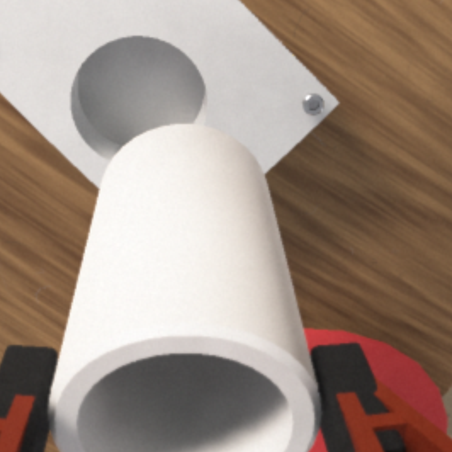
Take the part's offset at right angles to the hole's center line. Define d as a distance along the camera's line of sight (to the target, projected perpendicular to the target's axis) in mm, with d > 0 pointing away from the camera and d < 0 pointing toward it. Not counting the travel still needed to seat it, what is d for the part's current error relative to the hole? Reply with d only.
11.1
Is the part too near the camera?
No
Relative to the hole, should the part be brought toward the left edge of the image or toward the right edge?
It should be brought toward the left edge.
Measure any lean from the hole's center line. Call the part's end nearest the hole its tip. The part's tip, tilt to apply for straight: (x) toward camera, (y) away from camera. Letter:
y
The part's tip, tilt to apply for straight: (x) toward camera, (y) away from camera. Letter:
y
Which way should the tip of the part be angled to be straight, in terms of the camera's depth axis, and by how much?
Away from the camera, 5°
